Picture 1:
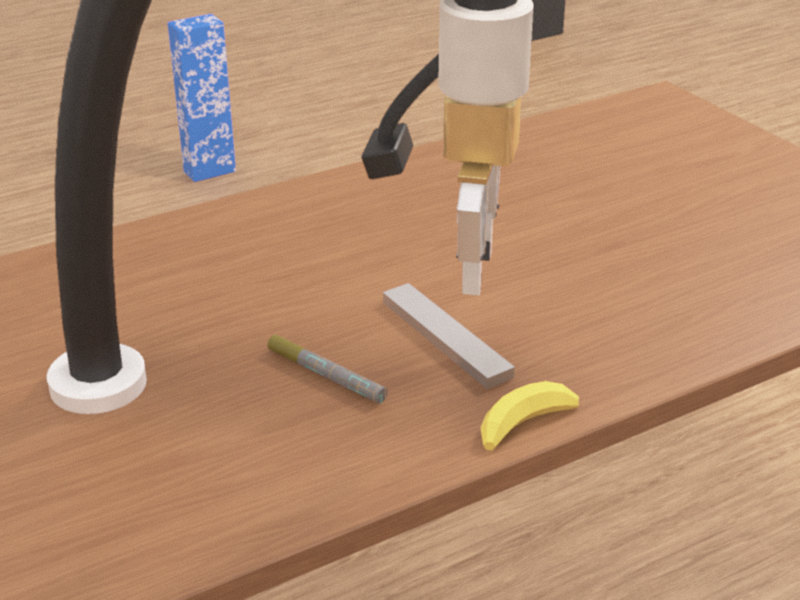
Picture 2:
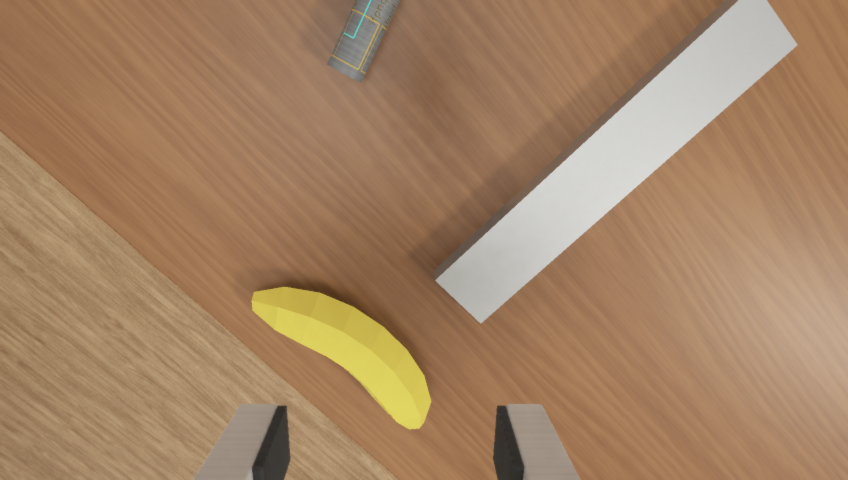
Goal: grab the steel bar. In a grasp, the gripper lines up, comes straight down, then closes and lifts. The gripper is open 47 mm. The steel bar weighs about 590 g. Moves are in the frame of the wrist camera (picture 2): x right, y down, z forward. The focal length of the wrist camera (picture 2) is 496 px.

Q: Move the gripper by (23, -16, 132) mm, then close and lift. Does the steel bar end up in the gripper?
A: No.

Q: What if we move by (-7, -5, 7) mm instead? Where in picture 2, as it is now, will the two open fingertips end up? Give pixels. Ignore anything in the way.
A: (266, 401) and (459, 401)

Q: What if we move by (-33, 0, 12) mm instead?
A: (169, 413) and (356, 413)
